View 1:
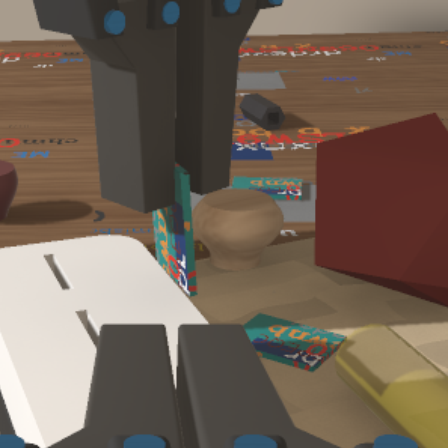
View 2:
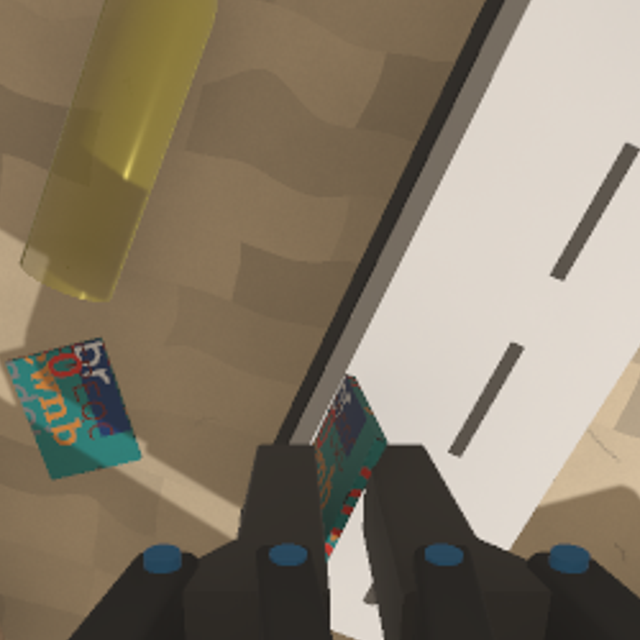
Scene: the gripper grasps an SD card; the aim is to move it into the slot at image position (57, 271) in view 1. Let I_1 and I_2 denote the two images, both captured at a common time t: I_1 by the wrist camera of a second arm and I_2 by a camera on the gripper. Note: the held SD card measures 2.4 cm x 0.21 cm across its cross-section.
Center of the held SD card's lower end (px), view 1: (176, 277)
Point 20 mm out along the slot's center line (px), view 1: (53, 200)
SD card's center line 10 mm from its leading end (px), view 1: (173, 242)
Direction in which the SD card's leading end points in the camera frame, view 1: [0.11, 0.85, 0.52]
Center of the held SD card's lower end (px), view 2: (324, 429)
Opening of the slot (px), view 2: (394, 558)
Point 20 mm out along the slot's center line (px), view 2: (407, 609)
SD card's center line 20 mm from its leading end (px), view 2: (339, 473)
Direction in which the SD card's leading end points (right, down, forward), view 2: [-0.08, -0.44, 0.89]
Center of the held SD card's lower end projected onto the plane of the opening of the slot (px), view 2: (323, 424)
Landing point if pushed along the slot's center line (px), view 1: (176, 288)
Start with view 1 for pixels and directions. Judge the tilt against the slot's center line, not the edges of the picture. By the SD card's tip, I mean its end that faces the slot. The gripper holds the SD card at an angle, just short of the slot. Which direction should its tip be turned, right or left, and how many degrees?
Left, 5 degrees
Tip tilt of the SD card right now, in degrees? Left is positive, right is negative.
-5°
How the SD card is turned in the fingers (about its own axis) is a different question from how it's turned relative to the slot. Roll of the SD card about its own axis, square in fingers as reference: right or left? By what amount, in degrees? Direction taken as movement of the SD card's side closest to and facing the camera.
23 degrees left
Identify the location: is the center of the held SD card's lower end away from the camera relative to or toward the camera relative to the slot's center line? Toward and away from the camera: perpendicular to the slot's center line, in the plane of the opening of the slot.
Toward
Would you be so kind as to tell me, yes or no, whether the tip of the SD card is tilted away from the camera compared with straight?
Yes
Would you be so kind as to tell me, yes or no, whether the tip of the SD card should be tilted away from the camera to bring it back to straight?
No
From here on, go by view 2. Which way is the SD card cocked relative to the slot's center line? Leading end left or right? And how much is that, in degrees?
4 degrees left
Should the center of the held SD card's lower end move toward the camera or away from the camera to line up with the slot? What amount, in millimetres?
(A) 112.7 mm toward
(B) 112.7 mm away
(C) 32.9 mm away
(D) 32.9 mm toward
C
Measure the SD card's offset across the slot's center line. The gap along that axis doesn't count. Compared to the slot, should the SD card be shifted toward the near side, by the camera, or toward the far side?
Toward the far side, 32.9 mm.
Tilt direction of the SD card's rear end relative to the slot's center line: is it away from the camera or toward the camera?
Away
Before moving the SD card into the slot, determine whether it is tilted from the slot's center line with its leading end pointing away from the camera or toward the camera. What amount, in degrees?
3 degrees toward
